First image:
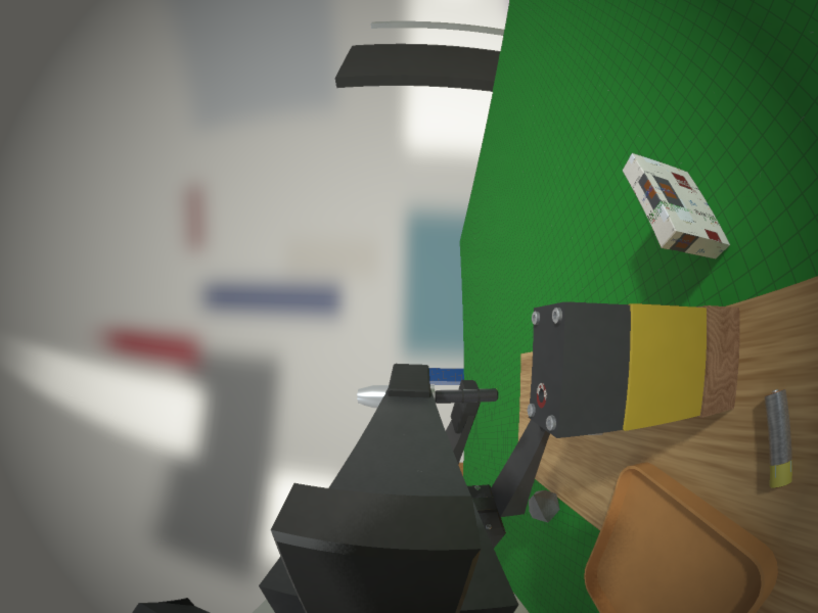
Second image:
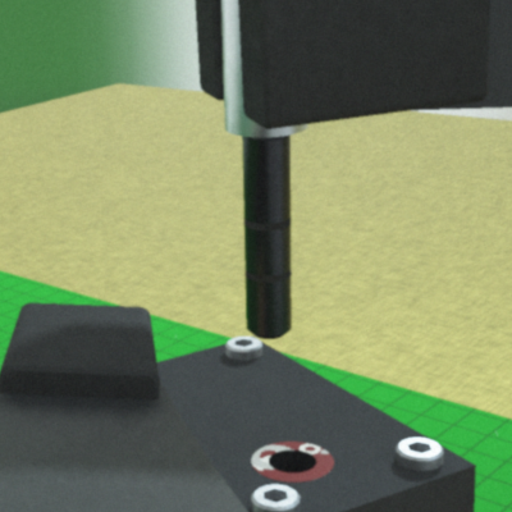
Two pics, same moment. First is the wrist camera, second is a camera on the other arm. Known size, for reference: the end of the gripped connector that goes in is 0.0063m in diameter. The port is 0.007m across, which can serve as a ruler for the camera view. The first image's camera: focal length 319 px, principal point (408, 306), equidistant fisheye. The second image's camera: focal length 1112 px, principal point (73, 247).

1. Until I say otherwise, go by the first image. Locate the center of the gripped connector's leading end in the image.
(497, 394)

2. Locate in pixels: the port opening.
(541, 395)

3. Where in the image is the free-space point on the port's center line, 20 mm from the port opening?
(502, 396)

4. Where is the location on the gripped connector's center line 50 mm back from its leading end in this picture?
(391, 396)

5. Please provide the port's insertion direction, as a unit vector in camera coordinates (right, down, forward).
[1.00, 0.03, -0.01]

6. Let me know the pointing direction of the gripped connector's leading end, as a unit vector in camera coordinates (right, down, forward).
[1.00, 0.00, -0.02]

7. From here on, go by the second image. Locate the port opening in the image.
(292, 461)

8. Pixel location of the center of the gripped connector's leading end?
(268, 332)

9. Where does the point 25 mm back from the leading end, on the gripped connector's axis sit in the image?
(266, 163)

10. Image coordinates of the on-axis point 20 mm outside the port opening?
(289, 337)

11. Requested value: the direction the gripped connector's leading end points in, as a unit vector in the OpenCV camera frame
[0.07, 0.94, 0.35]

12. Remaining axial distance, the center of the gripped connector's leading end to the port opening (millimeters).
21 mm

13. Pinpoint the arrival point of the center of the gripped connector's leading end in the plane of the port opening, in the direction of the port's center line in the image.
(272, 466)

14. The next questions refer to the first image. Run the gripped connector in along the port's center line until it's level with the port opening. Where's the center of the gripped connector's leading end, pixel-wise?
(538, 393)

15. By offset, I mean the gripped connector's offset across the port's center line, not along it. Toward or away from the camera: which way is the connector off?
Away from the camera

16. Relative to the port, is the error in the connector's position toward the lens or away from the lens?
Away from the lens

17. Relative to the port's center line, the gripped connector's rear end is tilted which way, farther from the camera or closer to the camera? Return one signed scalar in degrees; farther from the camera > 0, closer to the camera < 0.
1

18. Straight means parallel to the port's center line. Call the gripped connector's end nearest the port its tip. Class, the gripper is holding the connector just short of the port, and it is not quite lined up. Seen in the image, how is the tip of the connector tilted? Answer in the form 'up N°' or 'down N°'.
up 2°

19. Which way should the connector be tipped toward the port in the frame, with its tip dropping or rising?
dropping
